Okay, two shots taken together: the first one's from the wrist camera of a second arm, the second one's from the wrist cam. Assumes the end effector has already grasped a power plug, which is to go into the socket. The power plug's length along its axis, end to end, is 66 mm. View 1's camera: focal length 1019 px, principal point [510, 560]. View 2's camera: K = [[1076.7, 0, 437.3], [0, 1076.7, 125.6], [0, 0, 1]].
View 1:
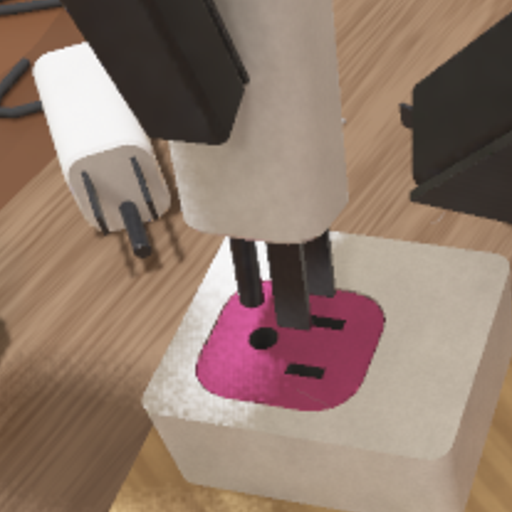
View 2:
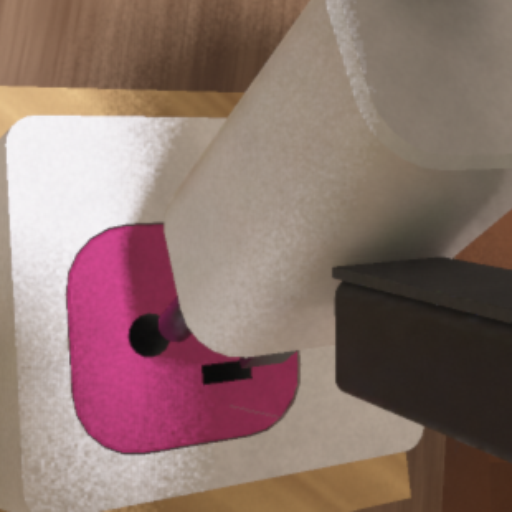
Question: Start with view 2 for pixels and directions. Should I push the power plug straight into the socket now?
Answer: Not yet. Swing the power plug's rear end 17° toward the bottom of the picture, pivoting on its leading end. Then push it straight in.
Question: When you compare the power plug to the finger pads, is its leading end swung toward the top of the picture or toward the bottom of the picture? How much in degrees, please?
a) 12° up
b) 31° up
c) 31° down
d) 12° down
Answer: c
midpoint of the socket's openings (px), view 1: [291, 342]
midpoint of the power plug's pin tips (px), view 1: [281, 307]
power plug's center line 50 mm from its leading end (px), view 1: [241, 20]
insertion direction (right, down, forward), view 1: [0.04, 0.50, 0.87]
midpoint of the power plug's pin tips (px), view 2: [215, 321]
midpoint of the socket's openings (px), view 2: [189, 331]
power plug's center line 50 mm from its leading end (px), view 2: [386, 139]
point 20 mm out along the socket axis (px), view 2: [248, 318]
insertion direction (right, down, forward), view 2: [-0.56, 0.23, 0.80]
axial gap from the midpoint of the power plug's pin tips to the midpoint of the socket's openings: 9.2 mm
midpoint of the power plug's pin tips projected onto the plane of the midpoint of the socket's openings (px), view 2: [190, 327]
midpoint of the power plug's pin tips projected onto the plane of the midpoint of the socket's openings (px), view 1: [292, 340]
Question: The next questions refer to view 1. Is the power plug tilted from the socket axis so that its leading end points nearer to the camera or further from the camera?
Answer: nearer
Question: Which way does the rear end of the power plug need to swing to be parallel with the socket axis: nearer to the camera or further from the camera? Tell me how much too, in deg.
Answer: nearer, 14°
